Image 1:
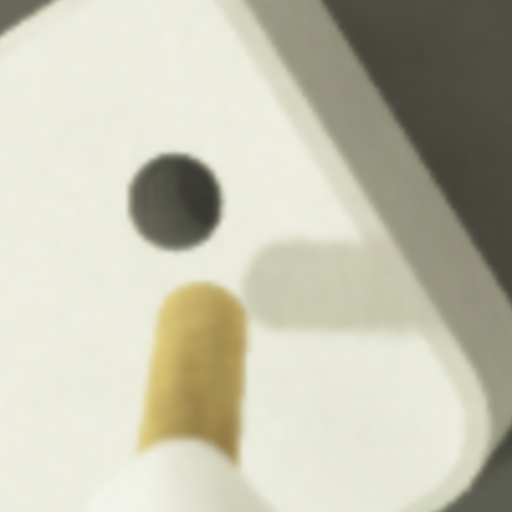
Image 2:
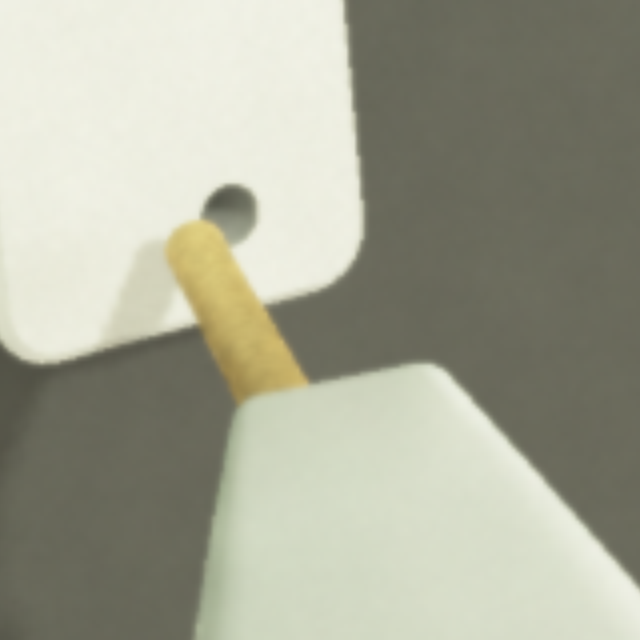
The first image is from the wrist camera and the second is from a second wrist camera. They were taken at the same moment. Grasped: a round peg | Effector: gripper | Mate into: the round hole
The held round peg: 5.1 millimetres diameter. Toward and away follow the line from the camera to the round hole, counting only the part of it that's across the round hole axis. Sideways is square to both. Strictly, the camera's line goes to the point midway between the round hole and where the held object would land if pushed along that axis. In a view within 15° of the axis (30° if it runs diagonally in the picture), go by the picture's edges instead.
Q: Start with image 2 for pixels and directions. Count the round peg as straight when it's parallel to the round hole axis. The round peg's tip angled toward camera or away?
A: away
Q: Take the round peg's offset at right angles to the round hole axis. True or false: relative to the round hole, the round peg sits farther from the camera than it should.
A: False
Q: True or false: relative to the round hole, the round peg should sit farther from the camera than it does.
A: True
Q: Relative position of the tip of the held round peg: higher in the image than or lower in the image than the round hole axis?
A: lower
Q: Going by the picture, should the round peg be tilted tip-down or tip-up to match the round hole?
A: tip-down
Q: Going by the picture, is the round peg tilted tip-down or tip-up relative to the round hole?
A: tip-up
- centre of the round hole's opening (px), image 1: (175, 202)
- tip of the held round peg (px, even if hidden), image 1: (202, 321)
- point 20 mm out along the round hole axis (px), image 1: (88, 234)
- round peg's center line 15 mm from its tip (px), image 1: (191, 421)
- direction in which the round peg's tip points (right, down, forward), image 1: [0.09, -0.16, 0.98]
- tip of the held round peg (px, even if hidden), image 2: (193, 246)
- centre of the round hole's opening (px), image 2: (229, 215)
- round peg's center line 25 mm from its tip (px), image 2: (261, 373)
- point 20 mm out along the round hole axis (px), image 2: (347, 285)
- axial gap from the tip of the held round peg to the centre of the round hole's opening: 6 mm
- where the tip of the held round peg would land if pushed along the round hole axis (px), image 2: (160, 225)
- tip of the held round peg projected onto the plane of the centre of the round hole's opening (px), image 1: (225, 308)
